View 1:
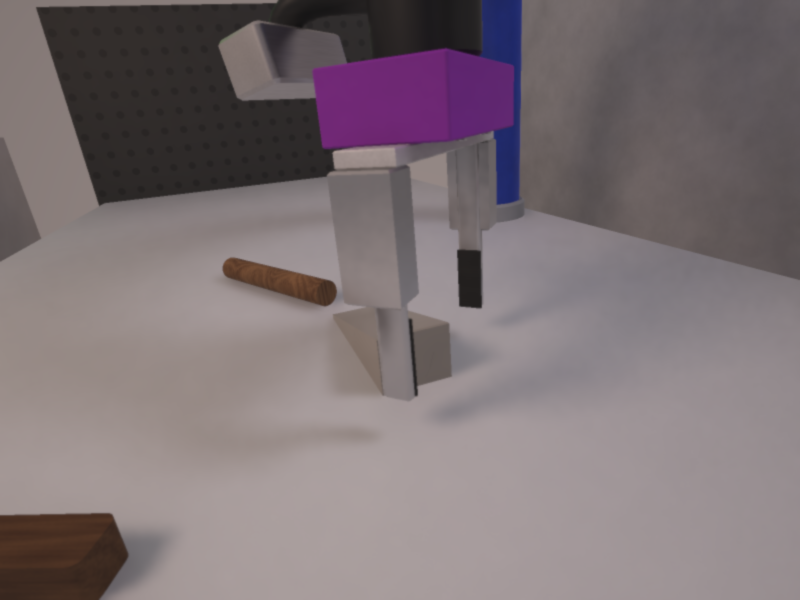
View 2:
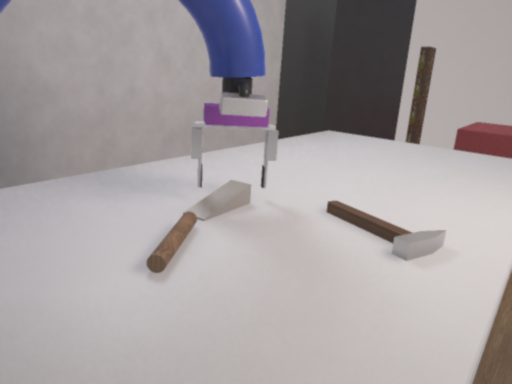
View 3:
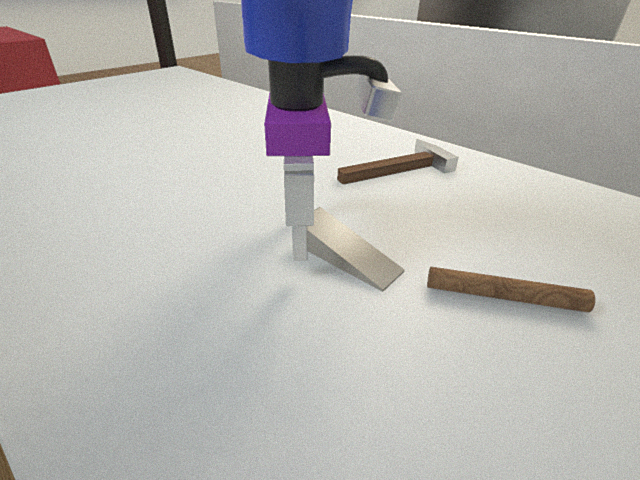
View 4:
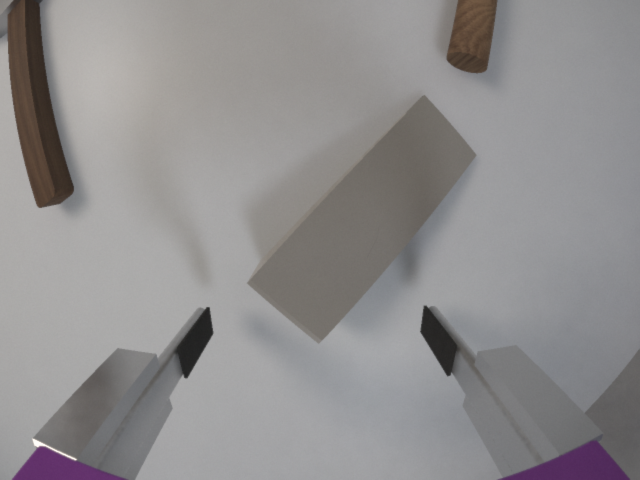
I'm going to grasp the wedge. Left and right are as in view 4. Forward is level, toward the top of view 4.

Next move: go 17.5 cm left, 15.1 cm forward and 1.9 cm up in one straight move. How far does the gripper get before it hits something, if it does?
About 2.8 cm
